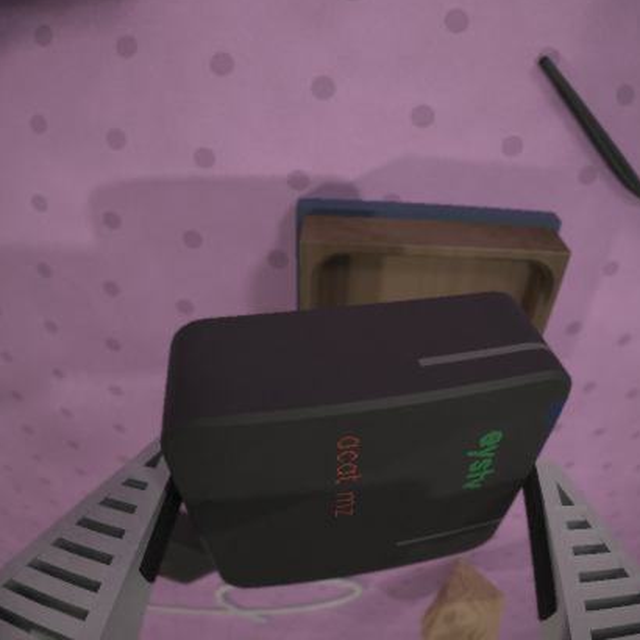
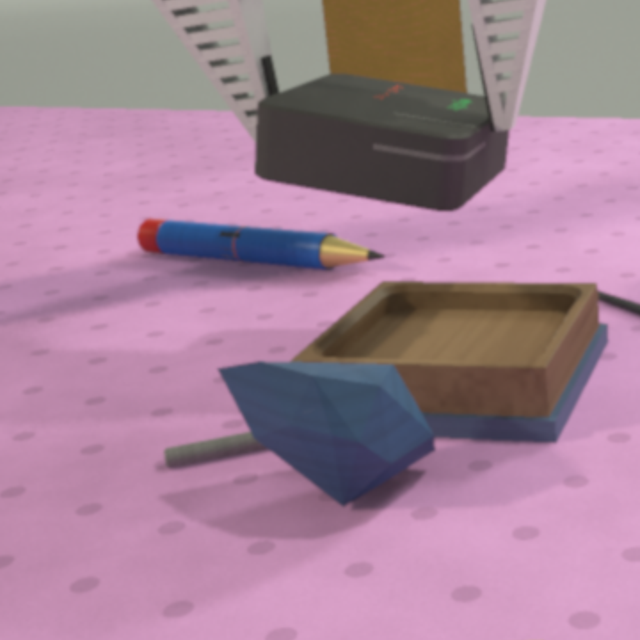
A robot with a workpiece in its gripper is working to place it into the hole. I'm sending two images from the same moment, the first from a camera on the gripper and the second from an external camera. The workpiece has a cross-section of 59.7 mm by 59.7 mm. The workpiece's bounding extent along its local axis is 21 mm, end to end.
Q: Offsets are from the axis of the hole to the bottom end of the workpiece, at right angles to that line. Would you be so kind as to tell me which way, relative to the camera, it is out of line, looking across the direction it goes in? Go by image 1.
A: Toward the camera

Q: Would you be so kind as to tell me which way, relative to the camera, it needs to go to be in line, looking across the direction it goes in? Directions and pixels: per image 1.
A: Away from the camera

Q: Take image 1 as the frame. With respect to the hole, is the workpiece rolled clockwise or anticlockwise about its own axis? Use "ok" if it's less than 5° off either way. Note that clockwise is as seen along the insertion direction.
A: ok

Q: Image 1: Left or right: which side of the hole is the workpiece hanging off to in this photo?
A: left

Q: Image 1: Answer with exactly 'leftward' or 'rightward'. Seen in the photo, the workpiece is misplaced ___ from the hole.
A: leftward

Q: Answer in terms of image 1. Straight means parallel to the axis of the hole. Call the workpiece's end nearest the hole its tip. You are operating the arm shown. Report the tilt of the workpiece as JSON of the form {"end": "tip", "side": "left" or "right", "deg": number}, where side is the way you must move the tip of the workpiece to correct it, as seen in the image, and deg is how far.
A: {"end": "tip", "side": "right", "deg": 10}

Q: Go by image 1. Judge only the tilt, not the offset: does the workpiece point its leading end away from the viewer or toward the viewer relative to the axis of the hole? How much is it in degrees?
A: 2° toward
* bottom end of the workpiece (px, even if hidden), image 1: (349, 422)
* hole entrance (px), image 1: (424, 353)
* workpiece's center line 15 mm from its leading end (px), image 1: (365, 486)
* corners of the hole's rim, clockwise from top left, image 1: (318, 257), (553, 267), (498, 418), (316, 419)
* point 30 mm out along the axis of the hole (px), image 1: (440, 438)
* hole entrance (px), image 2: (454, 318)
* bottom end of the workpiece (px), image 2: (386, 172)
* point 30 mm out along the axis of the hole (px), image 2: (445, 215)
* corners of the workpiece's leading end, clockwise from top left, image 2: (250, 178), (330, 137), (506, 167), (453, 214)
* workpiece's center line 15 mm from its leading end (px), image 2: (390, 122)
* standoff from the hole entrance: 38.6 mm
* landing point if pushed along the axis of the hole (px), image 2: (398, 298)
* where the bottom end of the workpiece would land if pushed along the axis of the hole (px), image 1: (347, 303)

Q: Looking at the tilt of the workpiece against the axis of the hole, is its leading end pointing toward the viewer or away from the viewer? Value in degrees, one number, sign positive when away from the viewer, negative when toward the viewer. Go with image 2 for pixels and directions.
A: 3

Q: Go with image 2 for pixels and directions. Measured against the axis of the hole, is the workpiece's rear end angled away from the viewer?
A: no

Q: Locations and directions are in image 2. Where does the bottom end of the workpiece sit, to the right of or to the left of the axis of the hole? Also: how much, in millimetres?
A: 15.3 mm left

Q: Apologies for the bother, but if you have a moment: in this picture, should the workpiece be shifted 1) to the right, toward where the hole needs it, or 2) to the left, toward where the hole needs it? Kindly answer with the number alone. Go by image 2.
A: 1
